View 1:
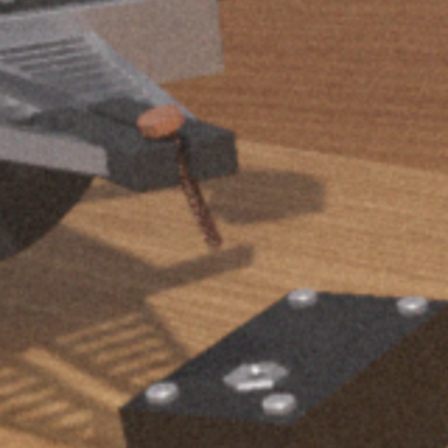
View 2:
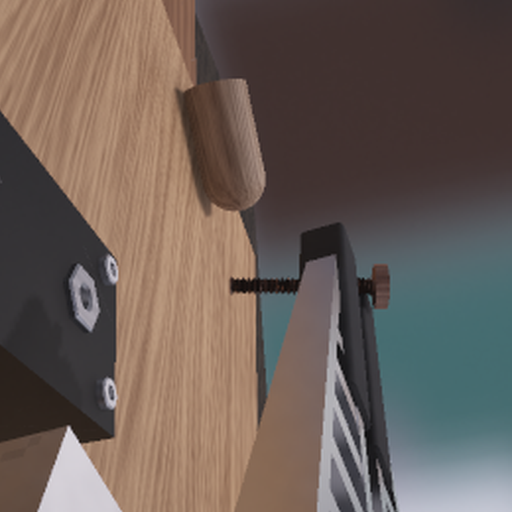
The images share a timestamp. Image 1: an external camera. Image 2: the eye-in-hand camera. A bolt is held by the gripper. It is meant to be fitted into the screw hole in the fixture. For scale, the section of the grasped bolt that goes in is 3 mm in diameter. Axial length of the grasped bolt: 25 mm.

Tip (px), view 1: (216, 246)
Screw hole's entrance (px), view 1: (256, 373)
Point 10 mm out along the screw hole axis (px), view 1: (246, 318)
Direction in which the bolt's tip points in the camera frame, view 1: [0.29, 0.78, 0.56]
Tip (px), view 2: (230, 285)
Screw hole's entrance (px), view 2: (86, 297)
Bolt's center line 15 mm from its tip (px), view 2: (325, 286)
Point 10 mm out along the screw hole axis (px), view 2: (146, 285)
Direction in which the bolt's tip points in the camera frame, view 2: [-1.00, -0.01, -0.04]
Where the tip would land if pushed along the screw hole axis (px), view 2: (90, 313)
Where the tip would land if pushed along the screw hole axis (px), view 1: (240, 376)
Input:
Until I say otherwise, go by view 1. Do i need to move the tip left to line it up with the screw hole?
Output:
No
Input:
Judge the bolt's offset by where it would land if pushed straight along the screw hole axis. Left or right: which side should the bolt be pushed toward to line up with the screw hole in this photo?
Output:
right
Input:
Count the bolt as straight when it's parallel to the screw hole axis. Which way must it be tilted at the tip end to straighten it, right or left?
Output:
left
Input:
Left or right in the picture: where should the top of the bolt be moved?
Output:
Right
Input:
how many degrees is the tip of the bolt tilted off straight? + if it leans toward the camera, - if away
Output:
-7.5°
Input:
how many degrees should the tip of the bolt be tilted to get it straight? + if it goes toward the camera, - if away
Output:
+7.5°
